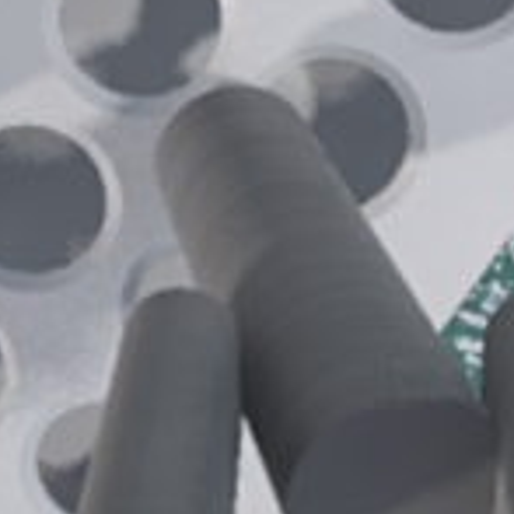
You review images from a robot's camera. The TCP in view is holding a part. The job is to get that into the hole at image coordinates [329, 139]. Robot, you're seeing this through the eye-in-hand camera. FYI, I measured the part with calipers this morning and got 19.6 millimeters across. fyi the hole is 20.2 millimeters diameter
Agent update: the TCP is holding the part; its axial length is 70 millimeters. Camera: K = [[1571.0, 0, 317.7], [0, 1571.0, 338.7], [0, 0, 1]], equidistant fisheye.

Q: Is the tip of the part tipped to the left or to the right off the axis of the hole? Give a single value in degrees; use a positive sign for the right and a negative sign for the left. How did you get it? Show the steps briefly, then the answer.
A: Tip at [234, 161]
50 mm back along its center line: [339, 373]
If it were straight, that would be at [213, 316]
The difference has a component of 127.7 px to the right
At about 10.86 px/mm, that's 127.7 / 10.86 = 11.8 mm
Its tail end leans asin(11.8 / 50) = 14° that way, so its tip points to the left
=> -14

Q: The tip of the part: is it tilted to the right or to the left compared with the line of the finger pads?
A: Left

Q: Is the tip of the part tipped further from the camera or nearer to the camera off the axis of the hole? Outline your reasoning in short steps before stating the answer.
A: Tip at [234, 161]
50 mm back along its center line: [339, 373]
If it were straight, that would be at [213, 316]
The difference has a component of 59.8 px further from the camera
At about 9.98 px/mm, that's 59.8 / 9.98 = 6.0 mm
Its tail end leans asin(6.0 / 50) = 7° that way, so its tip points nearer to the camera
=> Nearer
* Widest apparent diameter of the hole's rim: 162 px
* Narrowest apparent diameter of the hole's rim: 154 px
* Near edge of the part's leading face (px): [238, 85]
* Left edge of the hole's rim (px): [249, 136]
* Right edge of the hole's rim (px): [410, 142]
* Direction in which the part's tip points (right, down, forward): [-0.24, -0.49, 0.84]
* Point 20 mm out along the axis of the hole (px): [333, 187]
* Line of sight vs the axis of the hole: 16°
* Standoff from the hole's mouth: 6.1 mm
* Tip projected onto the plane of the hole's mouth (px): [236, 147]
